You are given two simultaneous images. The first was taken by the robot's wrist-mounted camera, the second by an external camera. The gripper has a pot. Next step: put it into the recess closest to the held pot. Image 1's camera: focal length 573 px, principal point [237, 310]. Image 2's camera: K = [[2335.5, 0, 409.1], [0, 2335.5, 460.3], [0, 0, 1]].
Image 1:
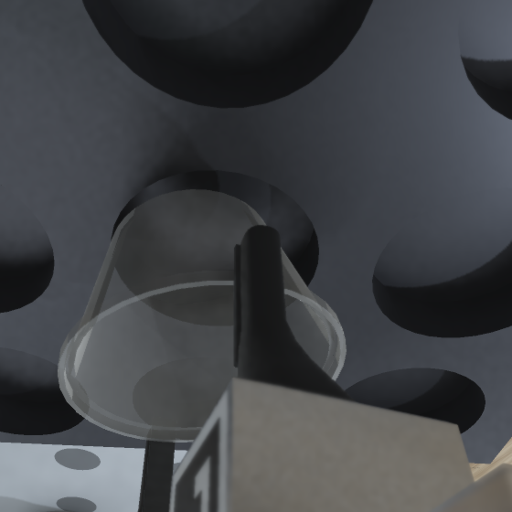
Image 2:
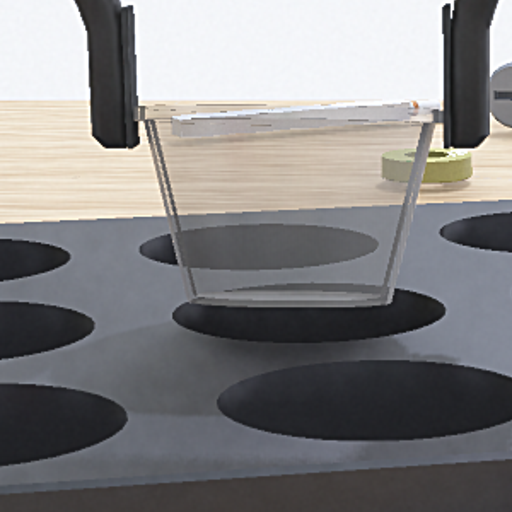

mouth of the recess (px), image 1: [215, 258]
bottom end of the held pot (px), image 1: [191, 252]
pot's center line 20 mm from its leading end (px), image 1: [200, 329]
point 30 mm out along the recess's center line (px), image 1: [207, 372]
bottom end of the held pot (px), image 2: [289, 301]
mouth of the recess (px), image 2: [309, 311]
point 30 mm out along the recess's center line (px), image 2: [305, 125]
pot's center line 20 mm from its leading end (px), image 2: [289, 174]
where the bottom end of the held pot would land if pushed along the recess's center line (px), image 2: [289, 319]
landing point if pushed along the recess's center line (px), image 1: [192, 243]
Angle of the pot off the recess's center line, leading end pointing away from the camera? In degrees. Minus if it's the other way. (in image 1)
-3
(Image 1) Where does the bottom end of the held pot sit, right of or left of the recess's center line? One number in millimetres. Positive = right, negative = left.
-5
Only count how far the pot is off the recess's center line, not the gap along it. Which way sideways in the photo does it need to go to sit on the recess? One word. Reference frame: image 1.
right
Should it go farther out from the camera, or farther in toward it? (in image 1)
Farther out from the camera, 4 mm.
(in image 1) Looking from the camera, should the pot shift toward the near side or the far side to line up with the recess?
Far side
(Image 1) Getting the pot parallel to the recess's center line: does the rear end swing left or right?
left
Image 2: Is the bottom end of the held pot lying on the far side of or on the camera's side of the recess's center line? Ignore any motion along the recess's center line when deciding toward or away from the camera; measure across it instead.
camera's side
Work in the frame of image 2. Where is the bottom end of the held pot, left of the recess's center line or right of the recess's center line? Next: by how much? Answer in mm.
3 mm left
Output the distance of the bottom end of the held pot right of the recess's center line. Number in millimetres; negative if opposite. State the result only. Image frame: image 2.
-3
